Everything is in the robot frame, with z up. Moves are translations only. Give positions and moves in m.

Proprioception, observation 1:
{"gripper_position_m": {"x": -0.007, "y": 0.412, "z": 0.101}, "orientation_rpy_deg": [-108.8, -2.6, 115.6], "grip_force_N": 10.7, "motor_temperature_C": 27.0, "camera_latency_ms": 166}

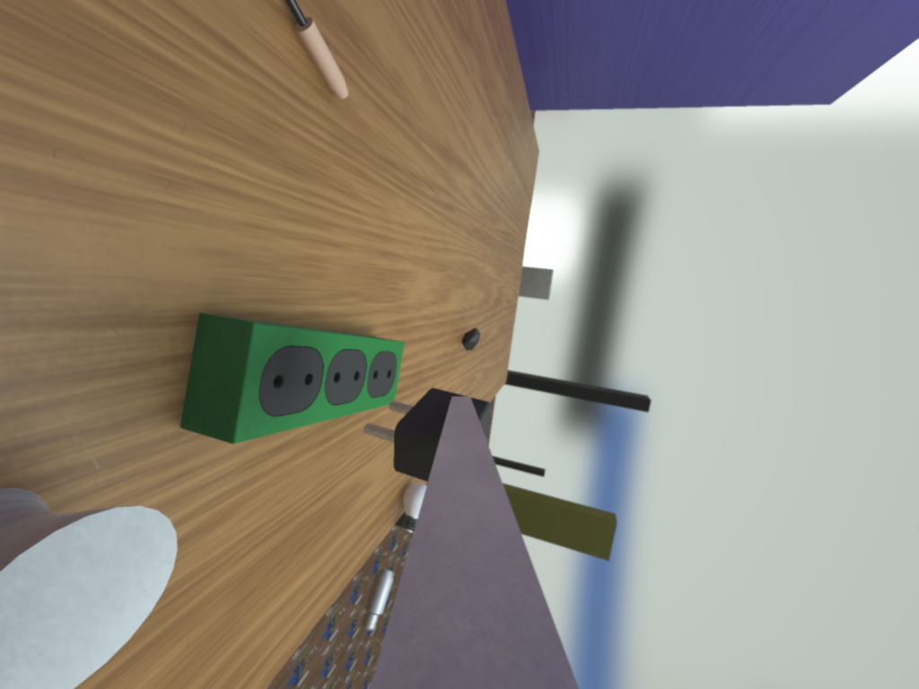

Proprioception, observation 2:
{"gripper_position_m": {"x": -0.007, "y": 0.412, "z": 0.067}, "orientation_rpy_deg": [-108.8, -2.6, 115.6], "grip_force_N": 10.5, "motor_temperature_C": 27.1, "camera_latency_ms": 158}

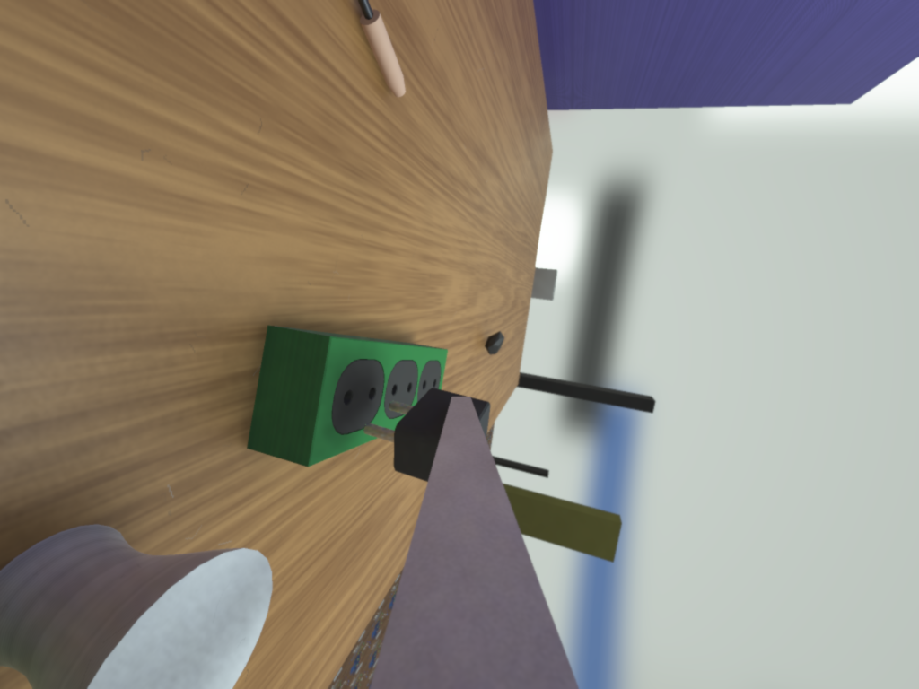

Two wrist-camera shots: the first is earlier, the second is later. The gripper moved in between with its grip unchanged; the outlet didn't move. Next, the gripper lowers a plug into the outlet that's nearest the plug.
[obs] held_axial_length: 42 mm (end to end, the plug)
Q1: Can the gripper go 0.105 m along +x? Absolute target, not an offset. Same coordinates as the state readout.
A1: {"x": 0.098, "y": 0.412, "z": 0.067}

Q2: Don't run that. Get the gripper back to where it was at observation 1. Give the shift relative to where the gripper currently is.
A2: {"x": 0.000, "y": 0.000, "z": 0.034}
